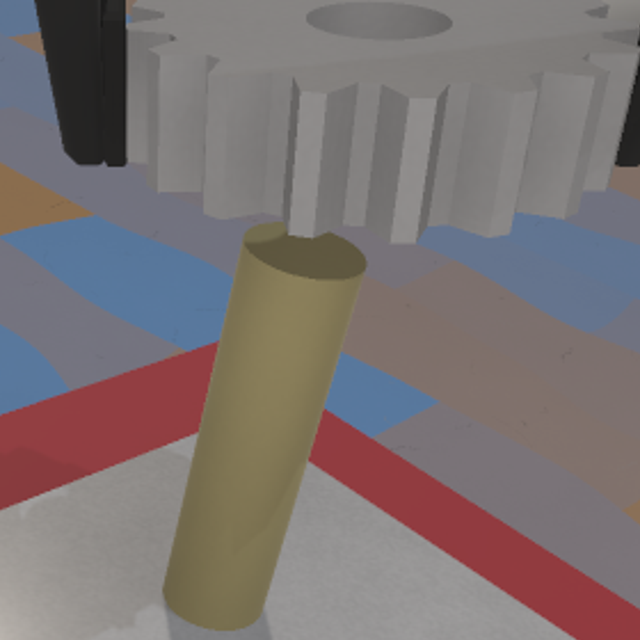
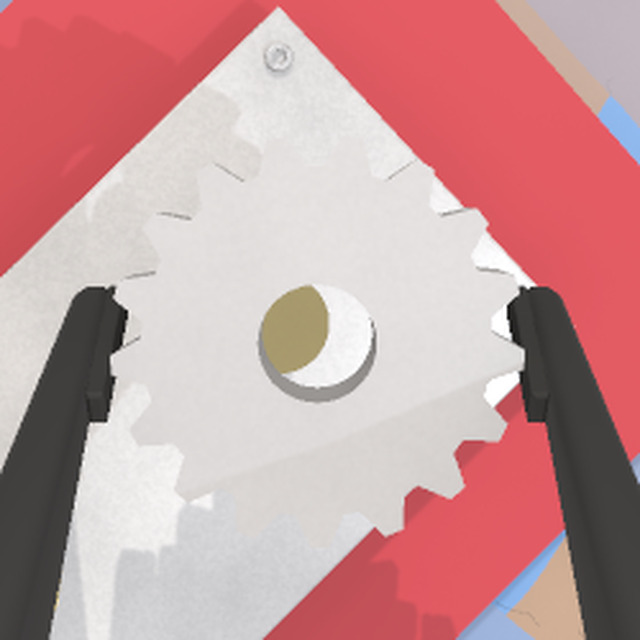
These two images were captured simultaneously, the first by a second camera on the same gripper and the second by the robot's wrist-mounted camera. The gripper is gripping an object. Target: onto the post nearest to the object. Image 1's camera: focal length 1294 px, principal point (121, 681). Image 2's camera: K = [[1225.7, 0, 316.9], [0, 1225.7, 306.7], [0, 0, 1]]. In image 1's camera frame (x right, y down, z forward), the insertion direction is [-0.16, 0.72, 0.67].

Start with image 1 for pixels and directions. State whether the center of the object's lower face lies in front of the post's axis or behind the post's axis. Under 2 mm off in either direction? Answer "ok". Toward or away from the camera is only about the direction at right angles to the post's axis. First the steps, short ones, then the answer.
Leading end at (363, 149), post at (305, 250)
Gap along the axis ≈ 10.1 mm
Pushed straight on, it lands at (334, 253)
Its miss has a component of 3.9 px away from the viewer
Scale that way ≈ 4.19 px/mm
Offset = 3.9 / 4.19 = 0.9 mm
Final answer: ok
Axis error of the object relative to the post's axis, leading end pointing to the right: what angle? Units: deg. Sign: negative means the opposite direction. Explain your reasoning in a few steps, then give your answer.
Leading end at (363, 149)
10 mm back along its center line: (377, 31)
If it were straight, that would be at (396, 34)
The difference has a component of 18.9 px to the left
At about 11.54 px/mm, that's 18.9 / 11.54 = 1.6 mm
Its back end leans asin(1.6 / 10) = 9° that way, so its leading end points to the right
Final answer: 9
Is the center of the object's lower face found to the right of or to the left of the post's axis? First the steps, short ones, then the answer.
Leading end at (363, 149), post at (305, 250)
Gap along the axis ≈ 10.1 mm
Pushed straight on, it lands at (334, 253)
Its miss has a component of 29.2 px to the right
Scale that way ≈ 10.33 px/mm
Offset = 29.2 / 10.33 = 2.8 mm
Final answer: right
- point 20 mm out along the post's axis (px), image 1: (363, 30)
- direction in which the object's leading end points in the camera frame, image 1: [0.00, 0.76, 0.65]
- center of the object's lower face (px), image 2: (317, 332)
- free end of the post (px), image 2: (280, 324)
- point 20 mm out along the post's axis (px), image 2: (304, 349)
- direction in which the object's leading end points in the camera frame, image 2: [0.00, -0.08, 1.00]
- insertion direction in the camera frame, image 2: [-0.16, -0.12, 0.98]
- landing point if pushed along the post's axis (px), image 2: (304, 321)
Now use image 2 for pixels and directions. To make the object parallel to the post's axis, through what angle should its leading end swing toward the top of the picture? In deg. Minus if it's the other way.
2
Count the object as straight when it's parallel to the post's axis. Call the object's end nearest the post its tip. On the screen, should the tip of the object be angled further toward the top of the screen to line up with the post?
Yes
